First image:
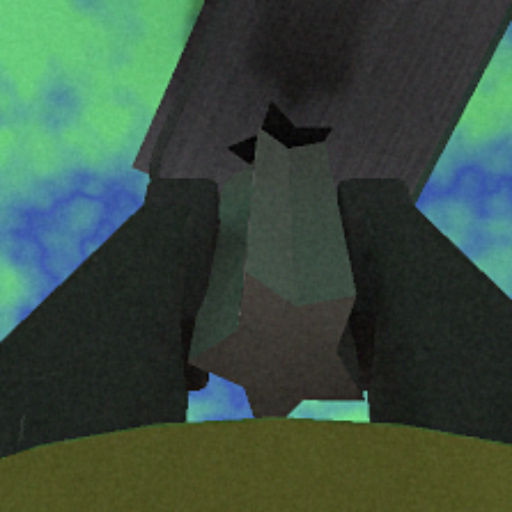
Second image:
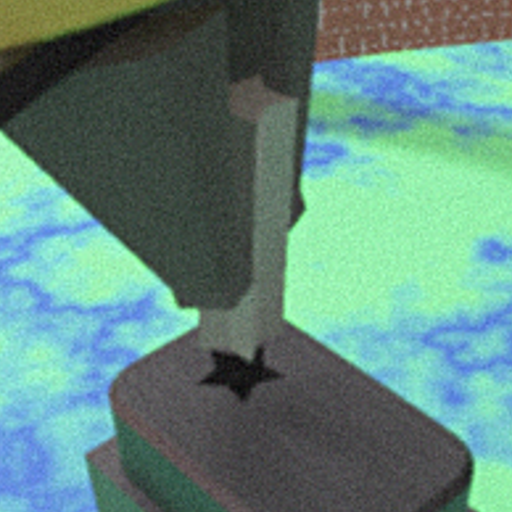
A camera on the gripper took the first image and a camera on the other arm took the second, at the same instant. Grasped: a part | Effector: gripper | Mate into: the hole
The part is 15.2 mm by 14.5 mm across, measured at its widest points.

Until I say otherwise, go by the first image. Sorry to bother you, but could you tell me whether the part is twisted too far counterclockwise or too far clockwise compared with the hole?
Counterclockwise

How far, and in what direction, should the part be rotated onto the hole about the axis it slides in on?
11 degrees clockwise

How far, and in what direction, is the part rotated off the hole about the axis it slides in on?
11 degrees counterclockwise

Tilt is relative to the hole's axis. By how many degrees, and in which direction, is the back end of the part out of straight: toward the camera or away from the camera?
4°, toward the camera
